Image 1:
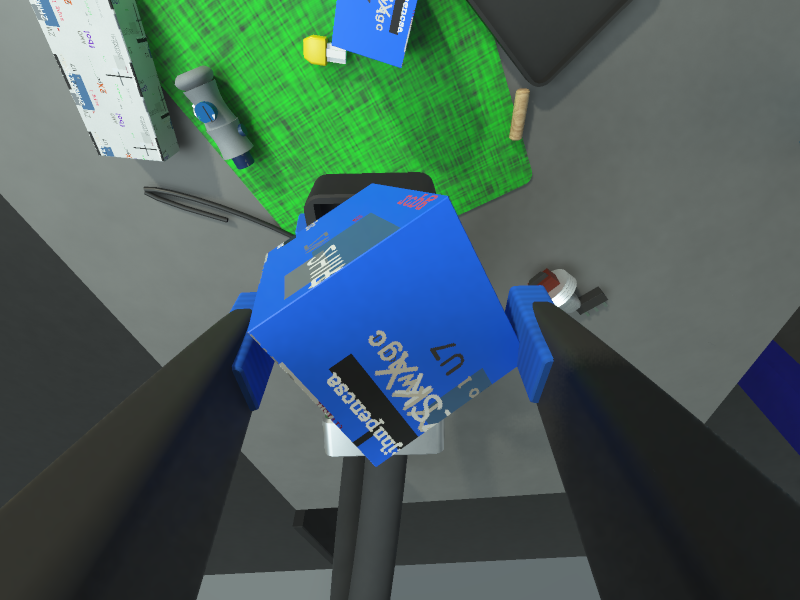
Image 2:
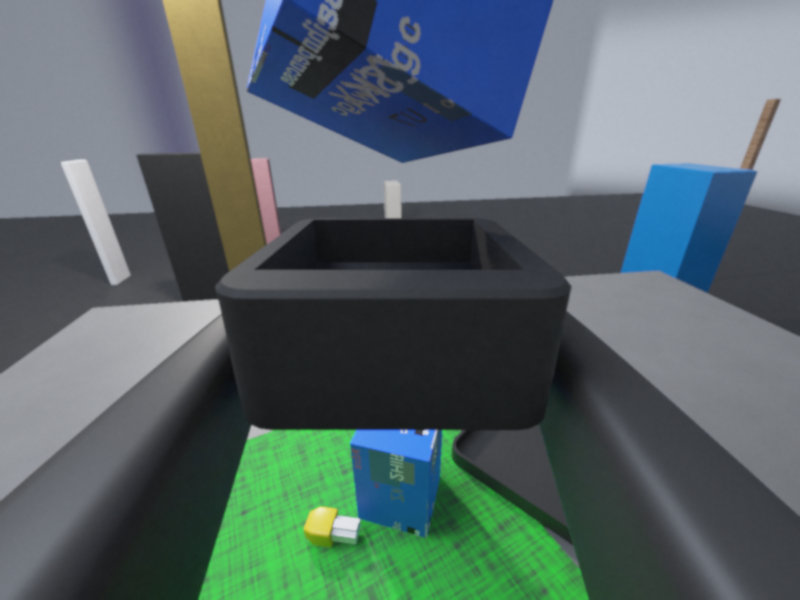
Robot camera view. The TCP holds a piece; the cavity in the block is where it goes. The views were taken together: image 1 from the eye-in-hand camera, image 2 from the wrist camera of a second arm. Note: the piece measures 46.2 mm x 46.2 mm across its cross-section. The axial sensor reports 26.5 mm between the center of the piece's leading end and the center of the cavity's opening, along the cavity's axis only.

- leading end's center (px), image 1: (354, 268)
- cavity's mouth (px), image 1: (372, 251)
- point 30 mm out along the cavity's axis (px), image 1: (369, 289)
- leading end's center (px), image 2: (366, 113)
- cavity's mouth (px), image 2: (391, 238)
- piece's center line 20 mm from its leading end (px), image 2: (390, 20)
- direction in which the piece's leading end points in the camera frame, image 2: [-0.27, 0.96, 0.11]
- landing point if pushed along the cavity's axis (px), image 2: (370, 231)
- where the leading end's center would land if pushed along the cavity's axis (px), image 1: (358, 236)
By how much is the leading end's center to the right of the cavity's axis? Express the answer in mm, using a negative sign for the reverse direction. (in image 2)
-5.2
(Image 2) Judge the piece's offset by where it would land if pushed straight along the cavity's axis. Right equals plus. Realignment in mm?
5.2 mm
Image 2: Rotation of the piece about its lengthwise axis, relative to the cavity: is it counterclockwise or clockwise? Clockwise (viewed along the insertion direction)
counterclockwise
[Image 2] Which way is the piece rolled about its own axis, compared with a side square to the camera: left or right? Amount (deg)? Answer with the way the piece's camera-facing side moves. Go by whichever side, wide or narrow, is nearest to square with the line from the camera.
right, 19 degrees
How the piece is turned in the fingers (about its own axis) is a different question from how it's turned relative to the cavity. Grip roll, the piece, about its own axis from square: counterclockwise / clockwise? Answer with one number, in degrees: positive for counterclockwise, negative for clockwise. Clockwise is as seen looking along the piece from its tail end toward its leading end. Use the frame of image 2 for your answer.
+30
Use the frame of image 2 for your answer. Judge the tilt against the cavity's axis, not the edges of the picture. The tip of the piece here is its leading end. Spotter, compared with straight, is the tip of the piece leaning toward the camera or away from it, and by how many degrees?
Toward the camera, 17°
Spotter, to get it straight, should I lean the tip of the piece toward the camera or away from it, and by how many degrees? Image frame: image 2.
Away from the camera, 17°
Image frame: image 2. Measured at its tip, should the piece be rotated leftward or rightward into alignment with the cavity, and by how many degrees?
Rightward, 17°
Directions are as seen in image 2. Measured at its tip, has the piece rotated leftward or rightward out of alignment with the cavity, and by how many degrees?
Leftward, 17°
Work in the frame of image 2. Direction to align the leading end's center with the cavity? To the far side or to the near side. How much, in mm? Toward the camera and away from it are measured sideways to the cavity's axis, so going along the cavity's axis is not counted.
near side, 8.2 mm
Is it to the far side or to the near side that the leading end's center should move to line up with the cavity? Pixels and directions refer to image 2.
near side
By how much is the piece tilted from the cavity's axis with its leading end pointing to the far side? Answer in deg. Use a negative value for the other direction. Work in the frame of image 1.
+20
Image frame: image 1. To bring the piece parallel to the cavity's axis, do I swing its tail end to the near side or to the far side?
far side
